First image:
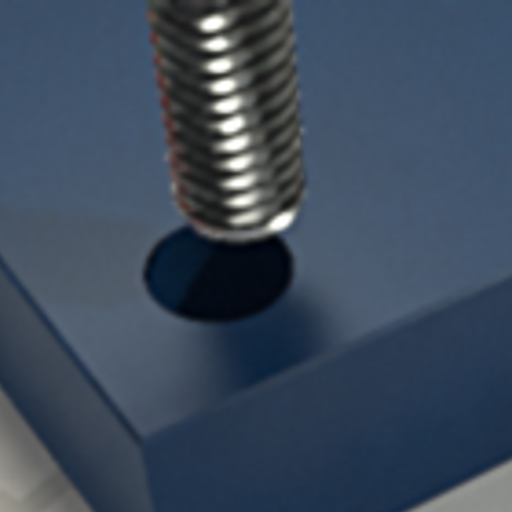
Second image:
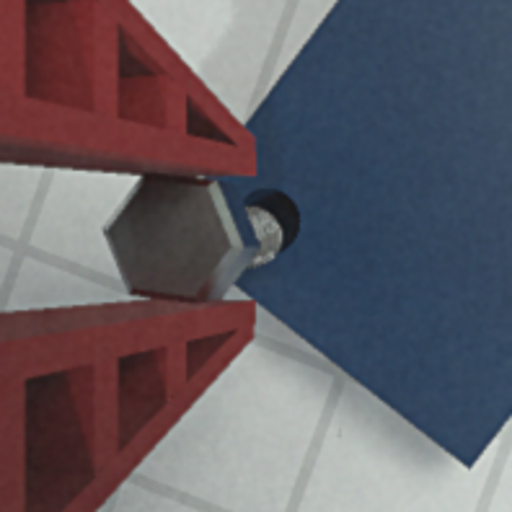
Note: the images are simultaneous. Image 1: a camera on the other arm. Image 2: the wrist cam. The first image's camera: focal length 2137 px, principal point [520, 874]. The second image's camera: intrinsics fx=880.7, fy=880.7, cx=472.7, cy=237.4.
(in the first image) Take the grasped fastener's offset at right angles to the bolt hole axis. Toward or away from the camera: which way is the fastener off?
Toward the camera

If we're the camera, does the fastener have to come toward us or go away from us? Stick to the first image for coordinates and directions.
away from us

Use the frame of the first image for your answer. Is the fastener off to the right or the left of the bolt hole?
It's off to the right.

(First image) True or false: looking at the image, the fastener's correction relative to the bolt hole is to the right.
False
